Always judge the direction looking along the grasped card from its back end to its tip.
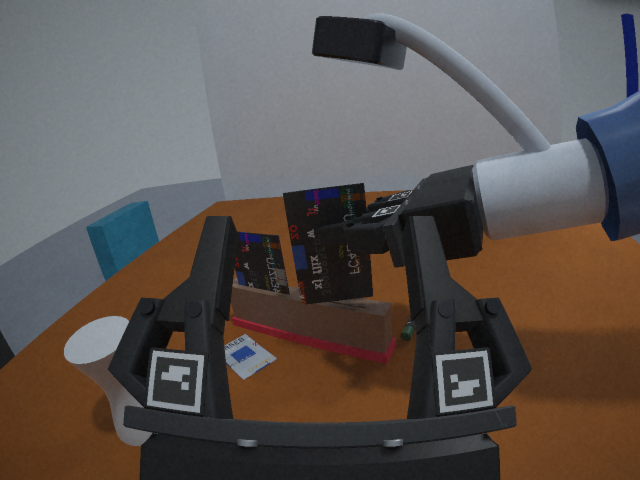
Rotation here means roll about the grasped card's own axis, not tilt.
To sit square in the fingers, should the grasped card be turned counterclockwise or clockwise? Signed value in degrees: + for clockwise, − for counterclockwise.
28
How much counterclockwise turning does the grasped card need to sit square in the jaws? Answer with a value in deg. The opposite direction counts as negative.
-28
